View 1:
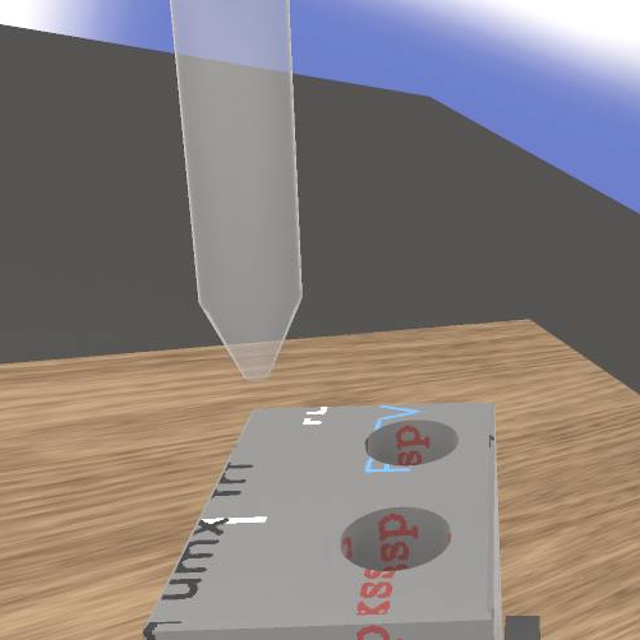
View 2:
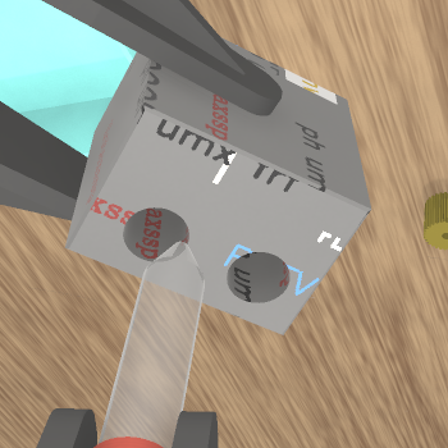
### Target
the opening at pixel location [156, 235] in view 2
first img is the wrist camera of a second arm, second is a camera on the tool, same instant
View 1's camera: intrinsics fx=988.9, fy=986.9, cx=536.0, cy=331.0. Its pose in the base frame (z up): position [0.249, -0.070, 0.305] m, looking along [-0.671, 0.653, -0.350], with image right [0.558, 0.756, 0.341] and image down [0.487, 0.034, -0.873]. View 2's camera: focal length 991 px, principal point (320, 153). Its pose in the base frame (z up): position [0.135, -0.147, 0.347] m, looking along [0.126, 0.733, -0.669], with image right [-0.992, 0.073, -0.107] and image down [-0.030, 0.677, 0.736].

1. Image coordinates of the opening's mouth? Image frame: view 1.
(396, 537)
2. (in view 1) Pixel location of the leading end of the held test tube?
(256, 375)
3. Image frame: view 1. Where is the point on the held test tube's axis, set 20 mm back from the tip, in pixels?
(242, 170)
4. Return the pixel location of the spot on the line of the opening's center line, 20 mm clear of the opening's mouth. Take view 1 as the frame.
(381, 358)
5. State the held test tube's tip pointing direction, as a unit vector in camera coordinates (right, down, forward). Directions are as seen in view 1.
[-0.06, 0.90, 0.44]
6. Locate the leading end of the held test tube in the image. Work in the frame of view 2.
(181, 247)
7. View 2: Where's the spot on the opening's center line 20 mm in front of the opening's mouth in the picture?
(147, 308)
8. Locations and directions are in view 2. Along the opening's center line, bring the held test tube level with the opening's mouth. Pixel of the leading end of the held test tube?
(186, 183)
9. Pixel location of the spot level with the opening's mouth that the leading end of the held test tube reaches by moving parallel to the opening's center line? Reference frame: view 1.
(279, 542)
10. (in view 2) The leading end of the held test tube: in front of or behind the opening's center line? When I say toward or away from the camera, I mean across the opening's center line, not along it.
in front
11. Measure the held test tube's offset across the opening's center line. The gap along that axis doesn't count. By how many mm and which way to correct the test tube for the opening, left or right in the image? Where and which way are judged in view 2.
4 mm left
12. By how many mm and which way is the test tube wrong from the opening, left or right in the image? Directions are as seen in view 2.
4 mm right
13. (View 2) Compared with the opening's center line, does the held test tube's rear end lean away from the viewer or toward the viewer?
away
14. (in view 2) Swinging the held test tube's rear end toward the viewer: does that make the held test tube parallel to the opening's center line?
yes
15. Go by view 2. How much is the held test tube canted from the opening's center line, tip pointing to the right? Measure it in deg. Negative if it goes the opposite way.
+4.8
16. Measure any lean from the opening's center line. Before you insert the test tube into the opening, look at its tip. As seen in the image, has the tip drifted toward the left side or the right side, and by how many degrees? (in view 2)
The right side, 4.8 degrees
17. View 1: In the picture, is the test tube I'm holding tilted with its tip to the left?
Yes
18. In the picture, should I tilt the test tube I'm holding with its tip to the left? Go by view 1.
No
